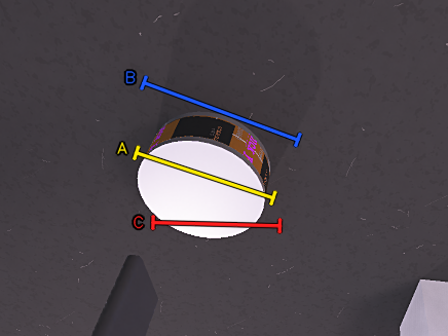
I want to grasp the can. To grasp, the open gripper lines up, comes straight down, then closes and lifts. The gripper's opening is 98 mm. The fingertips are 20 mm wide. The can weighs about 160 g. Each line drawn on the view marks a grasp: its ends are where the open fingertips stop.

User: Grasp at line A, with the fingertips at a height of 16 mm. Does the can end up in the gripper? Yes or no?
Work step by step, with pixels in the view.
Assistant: Open fingertips: [136, 152] and [273, 198]
Way in: clear.
The fingers overlap it by 19 mm from their tips.
Width at the pads: 84 mm
Once gripped, the pads press on it head-on.
Weight: about 160 g
Center of mass: [207, 178], 1 mm horizontally from the middle of where it's gripped
The pads can hold that.
Answer: Yes
